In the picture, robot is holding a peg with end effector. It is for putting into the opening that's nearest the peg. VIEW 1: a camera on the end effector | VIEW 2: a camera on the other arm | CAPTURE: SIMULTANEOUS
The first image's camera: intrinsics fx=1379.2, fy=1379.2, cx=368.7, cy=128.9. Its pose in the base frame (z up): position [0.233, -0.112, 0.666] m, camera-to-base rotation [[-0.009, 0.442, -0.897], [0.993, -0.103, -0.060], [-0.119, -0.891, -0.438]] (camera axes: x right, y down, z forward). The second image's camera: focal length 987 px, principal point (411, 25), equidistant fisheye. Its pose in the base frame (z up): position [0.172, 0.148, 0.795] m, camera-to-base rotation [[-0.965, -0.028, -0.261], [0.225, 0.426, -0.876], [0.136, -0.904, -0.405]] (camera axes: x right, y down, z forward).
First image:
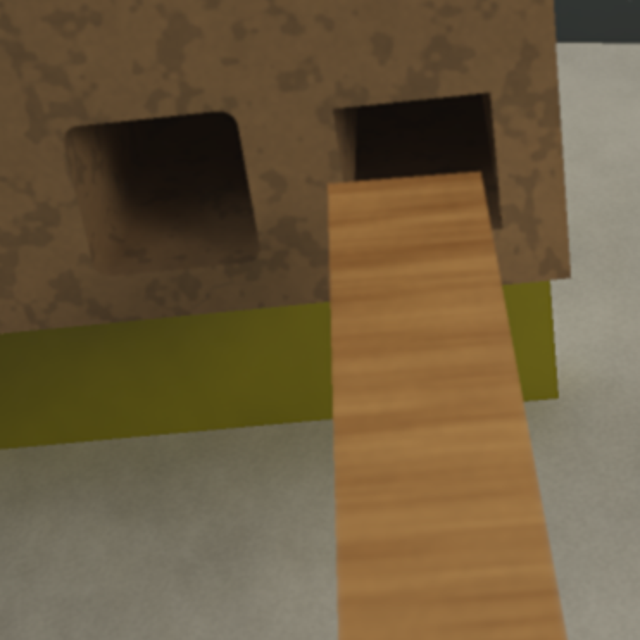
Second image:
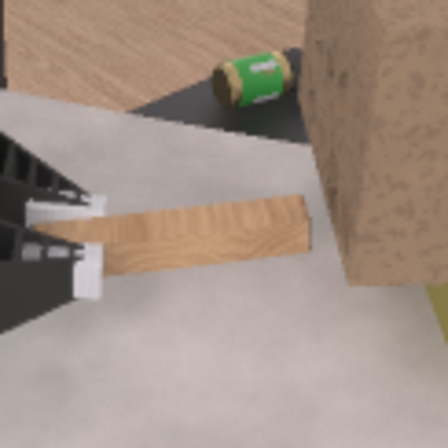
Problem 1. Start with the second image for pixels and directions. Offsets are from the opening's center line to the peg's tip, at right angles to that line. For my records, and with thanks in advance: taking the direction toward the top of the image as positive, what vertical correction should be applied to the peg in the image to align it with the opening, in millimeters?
-0.9 mm
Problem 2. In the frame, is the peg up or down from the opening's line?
It's up from the line in the frame.
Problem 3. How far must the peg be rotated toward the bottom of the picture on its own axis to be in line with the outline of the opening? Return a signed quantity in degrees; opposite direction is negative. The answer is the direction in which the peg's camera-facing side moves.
-3
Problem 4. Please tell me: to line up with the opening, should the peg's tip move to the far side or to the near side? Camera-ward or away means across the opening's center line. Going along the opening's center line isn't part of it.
Near side
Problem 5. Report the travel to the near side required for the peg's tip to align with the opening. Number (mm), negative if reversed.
1.1
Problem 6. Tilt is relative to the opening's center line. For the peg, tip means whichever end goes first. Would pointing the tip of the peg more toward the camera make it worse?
Yes
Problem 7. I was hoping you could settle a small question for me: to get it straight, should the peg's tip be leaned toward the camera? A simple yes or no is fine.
No
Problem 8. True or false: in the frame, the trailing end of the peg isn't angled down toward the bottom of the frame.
False
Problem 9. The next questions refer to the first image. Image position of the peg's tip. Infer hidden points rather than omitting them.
(407, 233)
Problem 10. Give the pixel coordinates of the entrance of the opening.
(419, 170)
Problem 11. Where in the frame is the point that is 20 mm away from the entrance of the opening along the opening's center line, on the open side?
(424, 272)
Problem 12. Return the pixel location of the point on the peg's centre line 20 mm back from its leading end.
(422, 378)
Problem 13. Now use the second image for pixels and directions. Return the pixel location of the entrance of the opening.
(345, 225)
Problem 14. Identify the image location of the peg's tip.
(307, 222)
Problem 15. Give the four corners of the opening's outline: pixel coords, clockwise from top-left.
(343, 191), (352, 219), (347, 258), (339, 229)
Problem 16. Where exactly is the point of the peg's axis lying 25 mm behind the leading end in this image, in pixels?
(233, 231)
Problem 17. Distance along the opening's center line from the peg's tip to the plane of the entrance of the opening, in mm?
12.8 mm
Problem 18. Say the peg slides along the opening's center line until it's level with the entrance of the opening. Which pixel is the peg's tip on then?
(344, 222)
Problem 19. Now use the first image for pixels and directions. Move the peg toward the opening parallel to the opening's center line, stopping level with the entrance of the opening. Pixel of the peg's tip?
(405, 170)
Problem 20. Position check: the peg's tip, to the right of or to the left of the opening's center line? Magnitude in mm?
1.4 mm left
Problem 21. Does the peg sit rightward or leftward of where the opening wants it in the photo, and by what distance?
Leftward, 1.4 mm
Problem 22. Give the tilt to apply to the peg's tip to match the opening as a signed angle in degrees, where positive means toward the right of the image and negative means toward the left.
+2°
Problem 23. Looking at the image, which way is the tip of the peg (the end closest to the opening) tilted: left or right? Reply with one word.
left
